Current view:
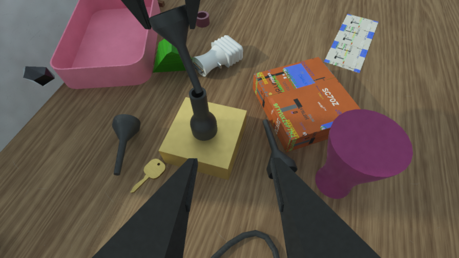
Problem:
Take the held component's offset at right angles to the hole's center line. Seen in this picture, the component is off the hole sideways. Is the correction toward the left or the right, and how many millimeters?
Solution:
Toward the left, 2.2 mm
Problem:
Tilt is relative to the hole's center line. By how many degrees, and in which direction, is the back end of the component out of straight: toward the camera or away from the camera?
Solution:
28°, away from the camera
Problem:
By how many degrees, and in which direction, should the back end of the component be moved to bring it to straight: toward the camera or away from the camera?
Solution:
28°, toward the camera
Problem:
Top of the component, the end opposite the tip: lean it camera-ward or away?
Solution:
Camera-ward
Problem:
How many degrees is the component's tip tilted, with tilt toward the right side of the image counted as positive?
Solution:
11°
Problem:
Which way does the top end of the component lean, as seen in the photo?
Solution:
Left
